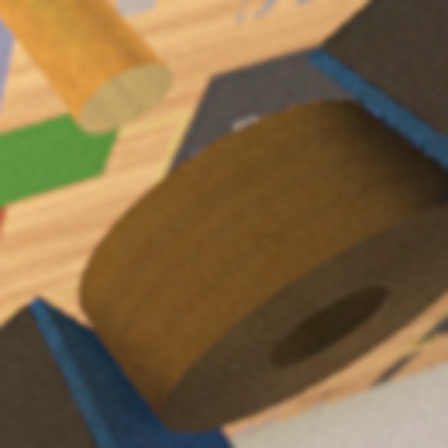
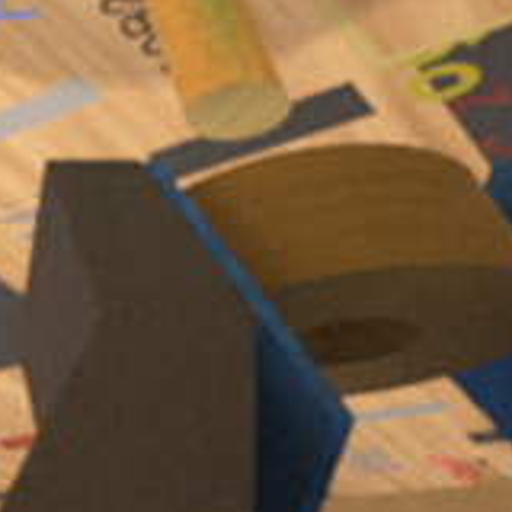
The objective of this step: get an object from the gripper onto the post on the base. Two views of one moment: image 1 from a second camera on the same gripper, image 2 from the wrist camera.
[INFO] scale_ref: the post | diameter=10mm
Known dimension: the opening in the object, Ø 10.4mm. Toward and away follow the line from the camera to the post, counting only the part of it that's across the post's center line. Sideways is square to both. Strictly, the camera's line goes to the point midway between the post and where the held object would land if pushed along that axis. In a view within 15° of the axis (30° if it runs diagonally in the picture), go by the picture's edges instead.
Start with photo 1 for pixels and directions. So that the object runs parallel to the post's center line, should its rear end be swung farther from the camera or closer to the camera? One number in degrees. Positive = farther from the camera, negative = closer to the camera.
1
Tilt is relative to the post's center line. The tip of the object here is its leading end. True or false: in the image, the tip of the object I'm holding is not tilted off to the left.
False
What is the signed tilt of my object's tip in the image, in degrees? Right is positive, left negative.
-5°
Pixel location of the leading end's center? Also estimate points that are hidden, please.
[223, 219]
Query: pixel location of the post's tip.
[125, 99]
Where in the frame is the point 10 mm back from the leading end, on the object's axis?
[327, 327]
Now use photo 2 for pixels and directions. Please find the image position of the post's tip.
[236, 112]
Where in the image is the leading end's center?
[291, 229]
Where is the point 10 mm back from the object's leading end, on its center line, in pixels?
[347, 342]
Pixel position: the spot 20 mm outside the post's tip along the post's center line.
[310, 301]
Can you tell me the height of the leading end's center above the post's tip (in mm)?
13.7 mm
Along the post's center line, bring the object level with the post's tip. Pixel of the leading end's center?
[243, 106]
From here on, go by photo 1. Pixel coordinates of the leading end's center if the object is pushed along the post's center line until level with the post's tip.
[123, 95]
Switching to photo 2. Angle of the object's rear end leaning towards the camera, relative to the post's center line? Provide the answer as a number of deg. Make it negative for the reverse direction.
-3
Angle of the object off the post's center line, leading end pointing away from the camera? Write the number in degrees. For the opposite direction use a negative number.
-3
